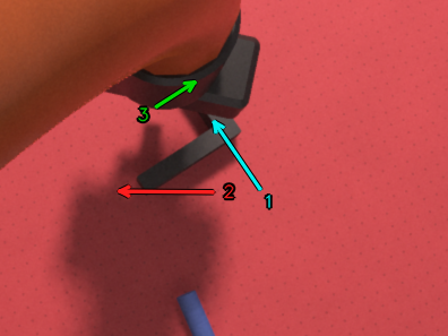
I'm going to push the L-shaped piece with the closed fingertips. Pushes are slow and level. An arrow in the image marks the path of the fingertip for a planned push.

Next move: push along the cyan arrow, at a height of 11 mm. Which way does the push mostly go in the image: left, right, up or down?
up

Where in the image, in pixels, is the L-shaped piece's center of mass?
[193, 135]

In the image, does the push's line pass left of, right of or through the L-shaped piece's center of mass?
Right of it

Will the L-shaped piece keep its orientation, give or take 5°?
No
